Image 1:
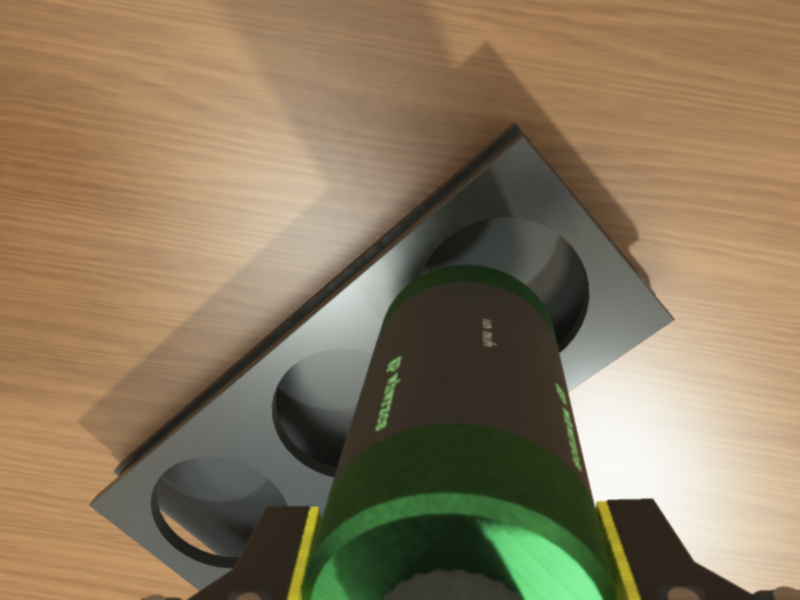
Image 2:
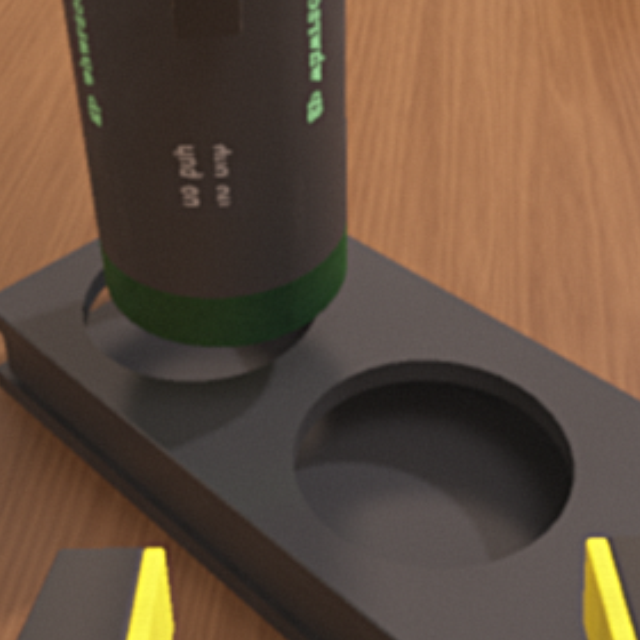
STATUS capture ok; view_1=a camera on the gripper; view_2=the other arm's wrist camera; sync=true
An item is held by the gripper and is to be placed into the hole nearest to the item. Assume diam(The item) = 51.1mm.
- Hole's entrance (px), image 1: [502, 299]
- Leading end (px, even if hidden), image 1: [466, 342]
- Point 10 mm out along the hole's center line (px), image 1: [504, 313]
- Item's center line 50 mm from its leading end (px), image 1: [462, 443]
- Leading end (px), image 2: [226, 269]
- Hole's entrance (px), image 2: [201, 298]
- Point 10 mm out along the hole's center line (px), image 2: [198, 263]
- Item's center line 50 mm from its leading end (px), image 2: [210, 67]
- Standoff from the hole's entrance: 17 mm
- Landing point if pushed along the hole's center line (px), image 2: [231, 330]
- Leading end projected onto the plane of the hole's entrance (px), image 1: [464, 318]
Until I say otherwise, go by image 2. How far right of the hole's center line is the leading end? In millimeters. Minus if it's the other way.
+6
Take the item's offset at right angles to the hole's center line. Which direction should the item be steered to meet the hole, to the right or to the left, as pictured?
It should be steered to the left.
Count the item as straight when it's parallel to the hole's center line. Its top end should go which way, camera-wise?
Away from the camera.
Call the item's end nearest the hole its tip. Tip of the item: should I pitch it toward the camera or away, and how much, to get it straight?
Toward, 3°
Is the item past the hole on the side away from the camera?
No
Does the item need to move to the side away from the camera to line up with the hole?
Yes
